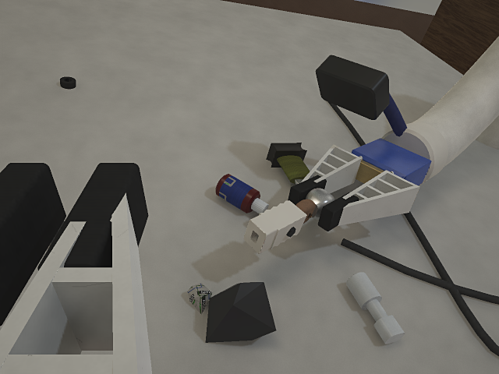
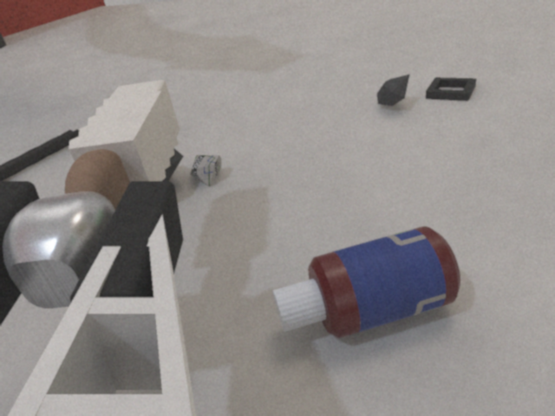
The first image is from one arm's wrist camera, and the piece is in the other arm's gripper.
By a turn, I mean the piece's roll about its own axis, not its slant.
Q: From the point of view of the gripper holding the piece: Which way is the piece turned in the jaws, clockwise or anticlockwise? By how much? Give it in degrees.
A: Anticlockwise, 8°
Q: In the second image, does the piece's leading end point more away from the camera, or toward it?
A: Away
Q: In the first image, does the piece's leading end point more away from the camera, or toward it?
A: Toward
